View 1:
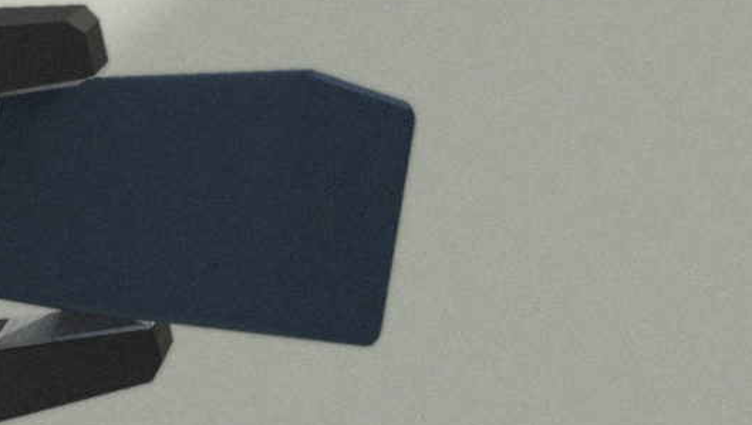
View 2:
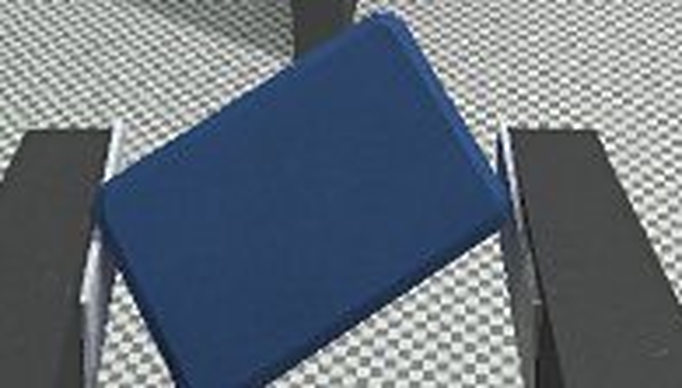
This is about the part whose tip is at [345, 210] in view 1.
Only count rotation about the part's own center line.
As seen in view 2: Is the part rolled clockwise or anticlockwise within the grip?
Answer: anticlockwise
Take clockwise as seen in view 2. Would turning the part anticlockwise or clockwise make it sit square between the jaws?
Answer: clockwise
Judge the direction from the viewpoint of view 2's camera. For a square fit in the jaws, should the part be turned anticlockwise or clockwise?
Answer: clockwise
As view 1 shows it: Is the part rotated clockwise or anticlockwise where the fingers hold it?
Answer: clockwise
